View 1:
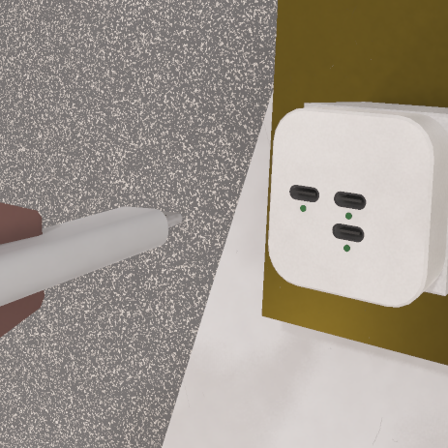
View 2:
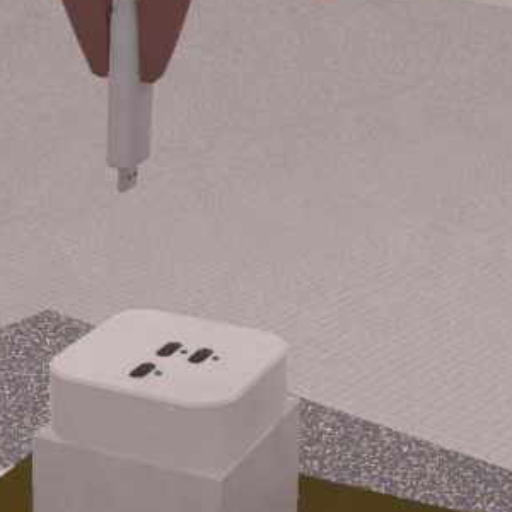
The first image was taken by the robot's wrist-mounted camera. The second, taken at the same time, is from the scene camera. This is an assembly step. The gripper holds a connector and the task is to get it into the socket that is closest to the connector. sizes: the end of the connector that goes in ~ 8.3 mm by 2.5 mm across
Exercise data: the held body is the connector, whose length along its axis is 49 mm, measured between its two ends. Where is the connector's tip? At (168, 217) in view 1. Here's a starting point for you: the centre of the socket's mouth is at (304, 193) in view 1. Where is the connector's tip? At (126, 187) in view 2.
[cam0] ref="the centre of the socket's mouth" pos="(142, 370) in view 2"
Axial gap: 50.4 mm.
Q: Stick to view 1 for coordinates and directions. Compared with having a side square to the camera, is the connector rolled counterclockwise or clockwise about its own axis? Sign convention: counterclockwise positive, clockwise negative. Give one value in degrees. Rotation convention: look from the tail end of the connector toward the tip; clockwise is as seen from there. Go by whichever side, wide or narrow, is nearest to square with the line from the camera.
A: -17.3
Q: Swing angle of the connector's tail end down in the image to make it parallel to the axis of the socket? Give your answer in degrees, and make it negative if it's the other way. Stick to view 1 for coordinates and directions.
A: -2.4
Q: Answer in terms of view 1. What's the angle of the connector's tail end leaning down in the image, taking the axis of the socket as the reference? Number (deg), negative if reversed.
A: 2.4
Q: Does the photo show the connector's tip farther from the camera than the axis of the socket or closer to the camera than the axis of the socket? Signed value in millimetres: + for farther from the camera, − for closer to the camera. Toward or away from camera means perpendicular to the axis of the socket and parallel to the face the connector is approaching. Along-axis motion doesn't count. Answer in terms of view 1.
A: 3
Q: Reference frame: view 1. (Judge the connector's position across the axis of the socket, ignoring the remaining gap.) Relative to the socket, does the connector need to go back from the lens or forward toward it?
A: Forward toward the lens, 3 mm.
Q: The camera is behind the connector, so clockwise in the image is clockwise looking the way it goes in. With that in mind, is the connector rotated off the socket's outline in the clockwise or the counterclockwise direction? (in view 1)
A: It's rotated off in the counterclockwise direction.
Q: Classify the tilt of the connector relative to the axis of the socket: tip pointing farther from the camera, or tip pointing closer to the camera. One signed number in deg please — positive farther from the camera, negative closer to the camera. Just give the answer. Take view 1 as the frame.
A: -0.9
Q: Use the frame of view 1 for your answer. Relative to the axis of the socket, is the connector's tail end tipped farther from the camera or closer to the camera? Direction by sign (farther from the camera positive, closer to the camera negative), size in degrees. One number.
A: 0.9
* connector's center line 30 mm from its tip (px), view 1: (38, 259)
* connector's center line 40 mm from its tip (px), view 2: (133, 27)
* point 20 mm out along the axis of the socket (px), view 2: (142, 298)
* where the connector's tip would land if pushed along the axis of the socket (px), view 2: (127, 375)
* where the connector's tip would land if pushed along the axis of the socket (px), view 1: (292, 184)
